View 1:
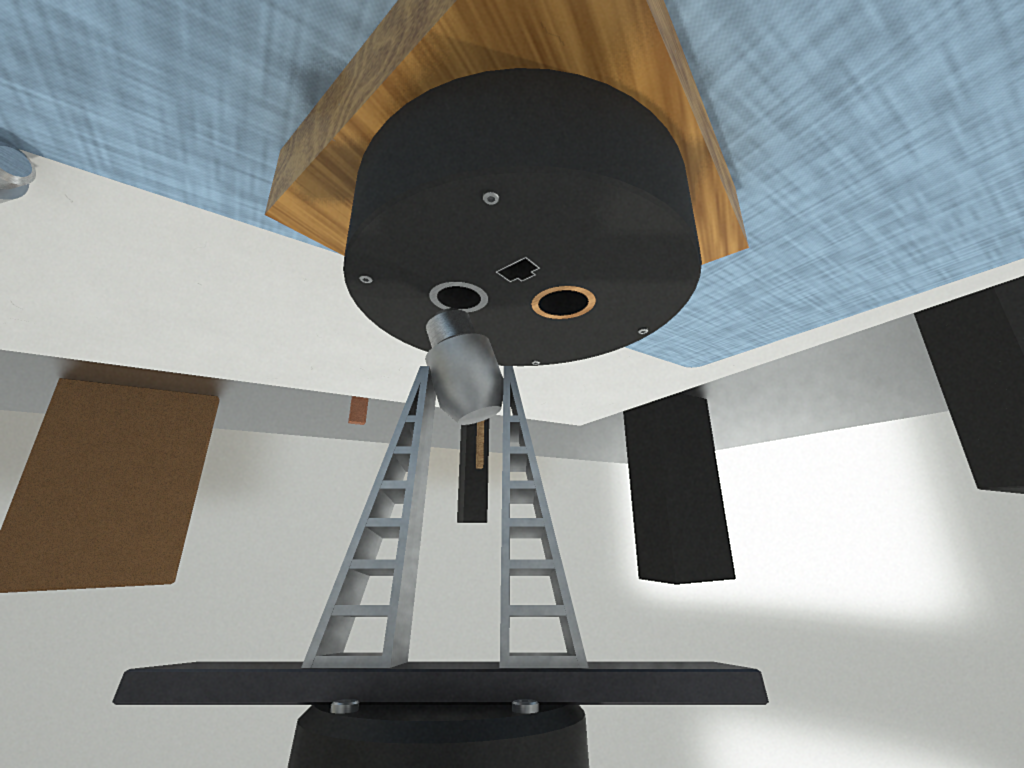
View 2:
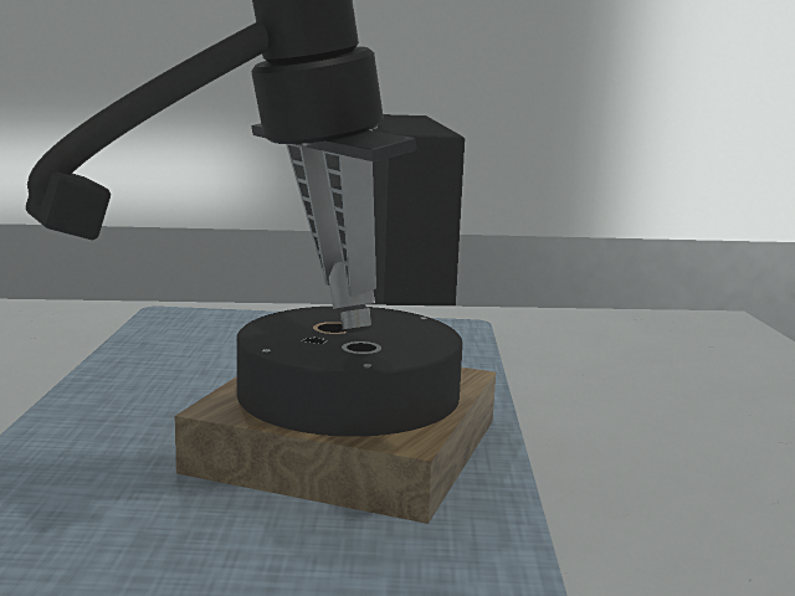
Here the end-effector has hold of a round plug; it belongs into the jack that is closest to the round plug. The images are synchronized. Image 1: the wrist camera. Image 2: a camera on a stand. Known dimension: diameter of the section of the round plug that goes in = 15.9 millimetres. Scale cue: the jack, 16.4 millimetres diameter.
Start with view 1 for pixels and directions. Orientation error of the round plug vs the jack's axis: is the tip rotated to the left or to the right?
Left
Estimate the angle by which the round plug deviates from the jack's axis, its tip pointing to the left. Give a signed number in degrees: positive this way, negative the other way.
+19
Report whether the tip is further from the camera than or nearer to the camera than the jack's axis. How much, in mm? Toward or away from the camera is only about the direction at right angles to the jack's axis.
4.1 mm nearer
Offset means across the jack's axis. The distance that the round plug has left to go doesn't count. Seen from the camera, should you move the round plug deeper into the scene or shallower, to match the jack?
Deeper
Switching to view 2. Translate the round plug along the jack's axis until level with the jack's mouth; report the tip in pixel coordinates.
x=357, y=350
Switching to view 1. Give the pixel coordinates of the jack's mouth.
x=459, y=298
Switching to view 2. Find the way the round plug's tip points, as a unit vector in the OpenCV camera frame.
[0.14, 0.99, -0.04]
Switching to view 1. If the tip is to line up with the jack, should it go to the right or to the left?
Right
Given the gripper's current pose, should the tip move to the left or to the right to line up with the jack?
Right
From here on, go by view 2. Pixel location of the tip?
x=357, y=331
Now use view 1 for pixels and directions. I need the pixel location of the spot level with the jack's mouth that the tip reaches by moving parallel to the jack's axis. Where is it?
x=447, y=291
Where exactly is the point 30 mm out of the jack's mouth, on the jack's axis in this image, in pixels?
x=455, y=373
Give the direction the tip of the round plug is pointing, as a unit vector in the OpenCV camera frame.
[-0.34, -0.89, 0.31]
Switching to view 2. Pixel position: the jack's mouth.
x=361, y=347
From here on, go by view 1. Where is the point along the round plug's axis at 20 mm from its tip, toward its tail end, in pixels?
x=463, y=366
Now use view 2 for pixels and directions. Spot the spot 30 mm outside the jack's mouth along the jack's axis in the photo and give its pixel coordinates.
x=363, y=294
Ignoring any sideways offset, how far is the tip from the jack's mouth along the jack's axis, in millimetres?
10.6 mm
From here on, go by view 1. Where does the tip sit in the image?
x=446, y=317
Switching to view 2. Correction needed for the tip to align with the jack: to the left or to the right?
Right
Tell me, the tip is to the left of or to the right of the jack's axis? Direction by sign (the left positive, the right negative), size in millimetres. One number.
+2.4
